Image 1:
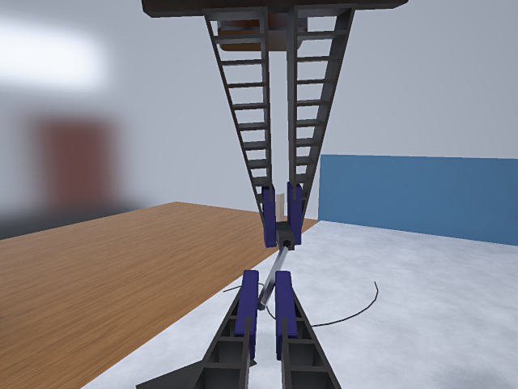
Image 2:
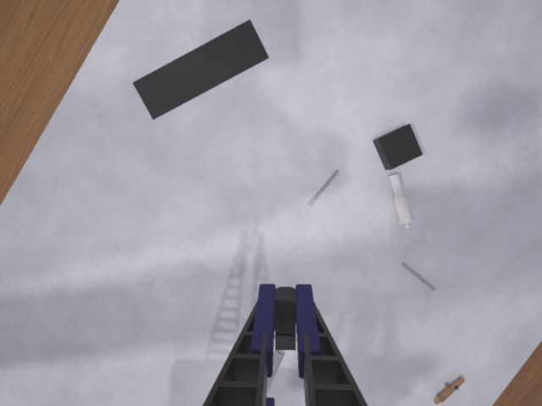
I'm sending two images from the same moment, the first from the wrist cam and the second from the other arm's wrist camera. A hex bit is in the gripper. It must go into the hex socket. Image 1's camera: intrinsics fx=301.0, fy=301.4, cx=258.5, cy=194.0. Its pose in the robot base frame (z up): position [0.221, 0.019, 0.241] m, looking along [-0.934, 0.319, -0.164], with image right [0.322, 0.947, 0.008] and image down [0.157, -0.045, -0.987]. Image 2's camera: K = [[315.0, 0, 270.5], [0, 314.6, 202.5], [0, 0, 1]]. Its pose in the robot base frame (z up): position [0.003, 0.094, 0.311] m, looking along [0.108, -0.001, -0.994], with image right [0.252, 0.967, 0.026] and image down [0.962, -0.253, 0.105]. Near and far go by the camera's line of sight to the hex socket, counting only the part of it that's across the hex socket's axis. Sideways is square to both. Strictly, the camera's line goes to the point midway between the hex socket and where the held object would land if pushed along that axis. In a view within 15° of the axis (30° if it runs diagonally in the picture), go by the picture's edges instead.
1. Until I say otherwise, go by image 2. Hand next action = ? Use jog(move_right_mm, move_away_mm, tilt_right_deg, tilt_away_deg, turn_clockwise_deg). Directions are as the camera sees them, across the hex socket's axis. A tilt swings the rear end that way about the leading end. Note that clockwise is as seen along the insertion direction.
jog(2.0, -1.3, 21, 0, -7)
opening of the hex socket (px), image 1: (286, 243)
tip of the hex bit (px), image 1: (284, 249)
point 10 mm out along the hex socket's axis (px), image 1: (290, 251)
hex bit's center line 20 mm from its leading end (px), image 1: (276, 268)
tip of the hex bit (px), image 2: (280, 350)
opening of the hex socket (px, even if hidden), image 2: (285, 342)
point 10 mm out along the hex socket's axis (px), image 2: (285, 363)
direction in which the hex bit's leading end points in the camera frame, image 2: [0.34, -0.91, -0.22]
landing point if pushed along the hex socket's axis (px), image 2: (280, 340)
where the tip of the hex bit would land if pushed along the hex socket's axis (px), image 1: (283, 246)
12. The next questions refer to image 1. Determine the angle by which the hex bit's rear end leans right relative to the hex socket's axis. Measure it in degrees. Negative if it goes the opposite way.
-20
